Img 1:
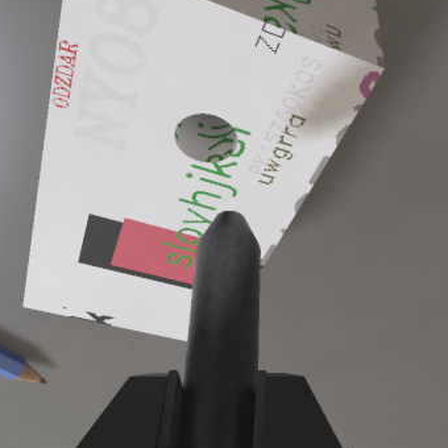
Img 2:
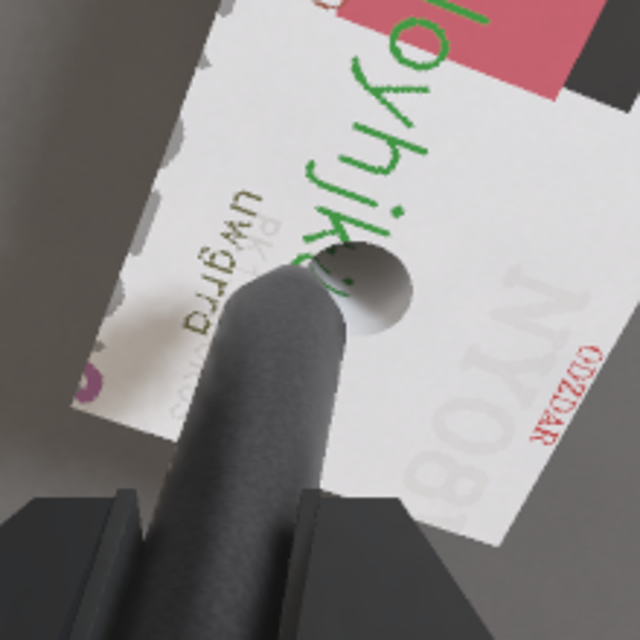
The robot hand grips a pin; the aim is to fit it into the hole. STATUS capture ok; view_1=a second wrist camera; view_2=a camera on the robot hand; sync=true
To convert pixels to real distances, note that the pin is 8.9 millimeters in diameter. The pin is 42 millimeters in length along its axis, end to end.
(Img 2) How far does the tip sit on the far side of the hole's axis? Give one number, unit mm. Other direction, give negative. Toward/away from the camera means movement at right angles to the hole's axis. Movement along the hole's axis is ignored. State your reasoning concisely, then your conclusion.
Img 2: tip at (293, 290), hole at (356, 289)
Img 1: tip at (230, 220), hole at (206, 139)
Let g be the gap along the axis, d the offset away from img 2's camera, and s the offset to the right in img 2
s ≈ -4.8 mm
In img 2 it looks 0.6 mm out along the axis: 0.55 g + 0.84 d + 0.03 s = 0.6
In img 1 it looks 10.9 mm out along the axis: 0.66 g - 0.75 d + 0.03 s = 10.9
Solving: g = 10.2 mm, d = -5.8 mm
Answer: -5.8

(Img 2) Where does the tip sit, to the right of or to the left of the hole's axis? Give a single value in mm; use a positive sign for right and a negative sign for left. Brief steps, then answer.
Tip at (293, 290), hole at (356, 289)
Gap along the axis ≈ 10.2 mm
Pushed straight in, it lands at (307, 220)
Its miss has a component of 59.3 px left
Scale that way ≈ 12.43 px/mm
Offset = 59.3 / 12.43 = 4.8 mm
Answer: -4.8

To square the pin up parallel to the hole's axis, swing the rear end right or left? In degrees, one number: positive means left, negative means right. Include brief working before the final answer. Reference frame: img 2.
Tip at (293, 290)
30 mm back along its center line: (216, 584)
If it were straight, that would be at (231, 593)
The difference has a component of 15.5 px left
At about 18.71 px/mm, that's 15.5 / 18.71 = 0.8 mm
Its rear end leans asin(0.8 / 30) = 2° that way, so its tip points right
Answer: -2
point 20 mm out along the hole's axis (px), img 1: (191, 243)
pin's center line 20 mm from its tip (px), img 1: (223, 340)
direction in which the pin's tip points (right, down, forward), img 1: [-0.02, -0.81, 0.59]
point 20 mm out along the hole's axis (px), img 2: (335, 447)
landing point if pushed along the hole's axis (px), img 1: (235, 171)
